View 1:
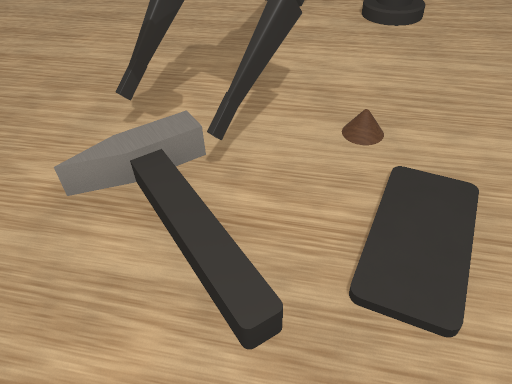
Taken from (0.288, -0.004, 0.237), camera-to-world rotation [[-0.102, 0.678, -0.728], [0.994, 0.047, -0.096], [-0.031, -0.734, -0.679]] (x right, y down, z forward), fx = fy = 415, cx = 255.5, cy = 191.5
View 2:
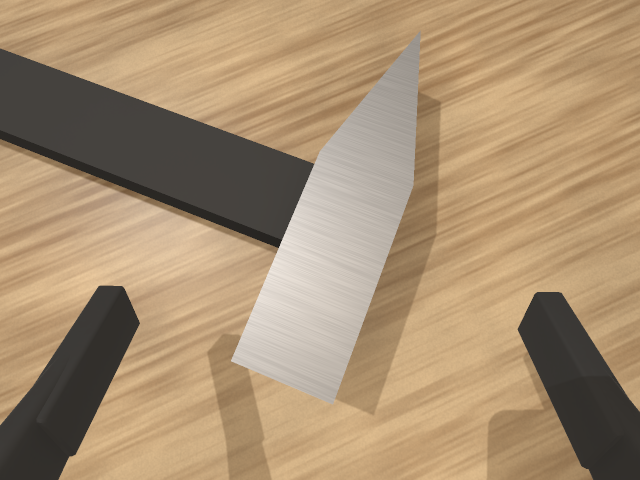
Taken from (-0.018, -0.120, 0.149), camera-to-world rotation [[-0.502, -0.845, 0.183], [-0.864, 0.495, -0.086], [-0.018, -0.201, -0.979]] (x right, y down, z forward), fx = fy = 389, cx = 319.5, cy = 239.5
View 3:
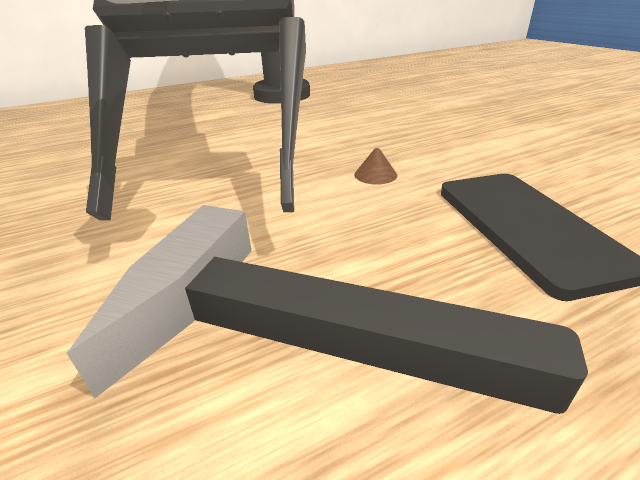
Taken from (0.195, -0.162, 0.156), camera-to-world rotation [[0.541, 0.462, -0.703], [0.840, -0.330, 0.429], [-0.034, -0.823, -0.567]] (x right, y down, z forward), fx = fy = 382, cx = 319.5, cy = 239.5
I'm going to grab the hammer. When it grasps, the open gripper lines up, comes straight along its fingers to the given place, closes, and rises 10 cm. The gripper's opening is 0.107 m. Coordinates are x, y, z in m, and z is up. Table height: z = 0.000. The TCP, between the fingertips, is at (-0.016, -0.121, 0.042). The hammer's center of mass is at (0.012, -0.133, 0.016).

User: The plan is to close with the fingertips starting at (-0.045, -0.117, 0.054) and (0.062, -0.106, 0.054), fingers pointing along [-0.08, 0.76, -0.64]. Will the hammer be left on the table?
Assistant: Yes
